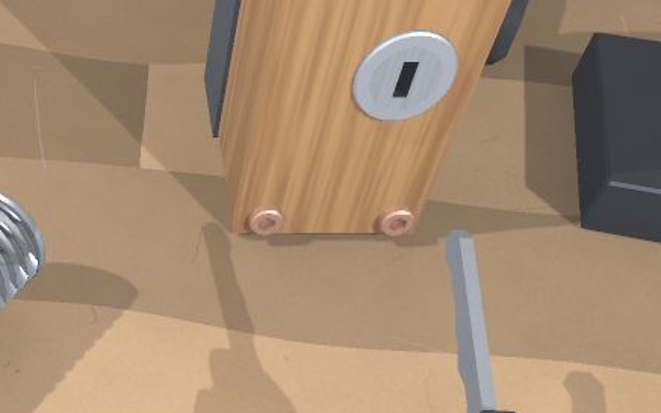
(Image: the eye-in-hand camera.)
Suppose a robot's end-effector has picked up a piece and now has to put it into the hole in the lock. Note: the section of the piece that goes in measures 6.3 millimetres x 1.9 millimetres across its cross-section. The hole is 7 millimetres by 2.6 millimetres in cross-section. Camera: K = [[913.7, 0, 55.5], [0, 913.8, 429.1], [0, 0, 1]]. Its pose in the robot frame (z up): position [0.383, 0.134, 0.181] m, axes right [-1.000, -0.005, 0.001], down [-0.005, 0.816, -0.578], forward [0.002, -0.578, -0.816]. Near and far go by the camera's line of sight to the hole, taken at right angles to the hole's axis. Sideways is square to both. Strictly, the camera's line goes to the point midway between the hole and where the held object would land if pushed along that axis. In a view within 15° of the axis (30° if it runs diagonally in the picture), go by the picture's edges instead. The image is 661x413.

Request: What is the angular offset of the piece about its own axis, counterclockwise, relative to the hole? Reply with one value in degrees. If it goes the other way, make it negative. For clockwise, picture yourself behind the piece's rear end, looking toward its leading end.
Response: +1
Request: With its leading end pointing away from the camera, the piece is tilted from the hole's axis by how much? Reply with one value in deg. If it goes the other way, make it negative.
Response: -9
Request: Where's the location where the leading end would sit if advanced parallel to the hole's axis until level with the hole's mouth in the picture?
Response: (400,79)
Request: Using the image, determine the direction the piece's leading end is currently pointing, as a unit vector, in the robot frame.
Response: [-0.05, -0.97, 0.22]
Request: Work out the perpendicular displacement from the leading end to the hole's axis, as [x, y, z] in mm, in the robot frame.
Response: [-1.0, 0.0, -0.2]
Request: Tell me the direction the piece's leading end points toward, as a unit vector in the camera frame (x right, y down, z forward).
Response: [0.06, -0.92, 0.39]
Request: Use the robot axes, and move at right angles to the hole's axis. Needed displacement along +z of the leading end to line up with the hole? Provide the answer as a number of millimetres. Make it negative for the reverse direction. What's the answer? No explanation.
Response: -0.2
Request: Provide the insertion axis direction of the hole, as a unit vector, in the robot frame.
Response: [0.00, -1.00, 0.00]
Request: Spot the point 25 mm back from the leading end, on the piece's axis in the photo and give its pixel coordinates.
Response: (475,382)
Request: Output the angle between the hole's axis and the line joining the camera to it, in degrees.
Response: 38°
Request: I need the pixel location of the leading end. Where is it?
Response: (455,233)
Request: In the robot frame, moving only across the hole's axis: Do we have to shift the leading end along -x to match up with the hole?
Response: Yes
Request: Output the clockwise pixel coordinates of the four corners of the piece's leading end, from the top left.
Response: (451,229), (464,229), (459,237), (446,236)
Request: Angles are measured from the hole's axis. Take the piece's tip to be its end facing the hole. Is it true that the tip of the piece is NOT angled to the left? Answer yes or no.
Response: yes
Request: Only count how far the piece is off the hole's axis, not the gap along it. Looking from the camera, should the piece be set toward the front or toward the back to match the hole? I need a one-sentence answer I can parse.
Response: It should be set toward the back.
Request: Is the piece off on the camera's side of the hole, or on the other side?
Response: the camera's side
